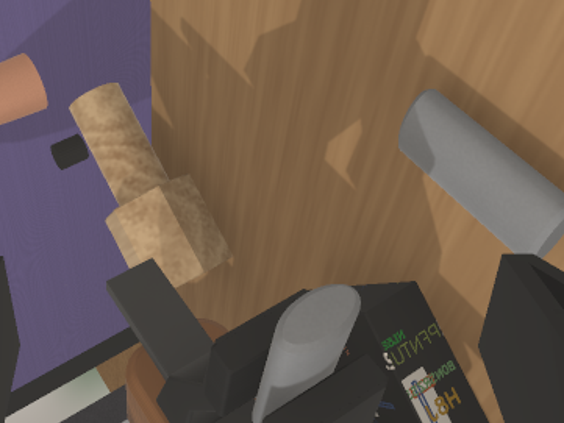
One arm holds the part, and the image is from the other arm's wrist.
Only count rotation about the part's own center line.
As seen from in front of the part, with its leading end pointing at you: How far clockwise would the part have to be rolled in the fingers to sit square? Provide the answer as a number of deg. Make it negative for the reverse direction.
5.5
